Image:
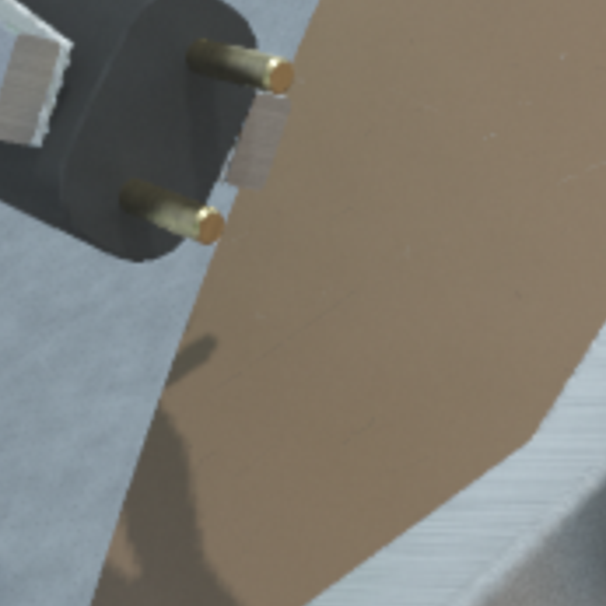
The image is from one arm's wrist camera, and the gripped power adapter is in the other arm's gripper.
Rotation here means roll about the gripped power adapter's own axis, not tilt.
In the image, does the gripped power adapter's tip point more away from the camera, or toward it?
toward

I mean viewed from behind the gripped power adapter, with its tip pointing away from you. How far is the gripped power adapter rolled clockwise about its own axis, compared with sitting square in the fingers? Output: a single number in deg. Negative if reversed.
-15

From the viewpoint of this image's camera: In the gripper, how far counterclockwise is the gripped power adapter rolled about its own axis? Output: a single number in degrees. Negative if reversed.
-15

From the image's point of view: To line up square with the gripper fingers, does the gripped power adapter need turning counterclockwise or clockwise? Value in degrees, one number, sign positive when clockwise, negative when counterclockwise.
-15
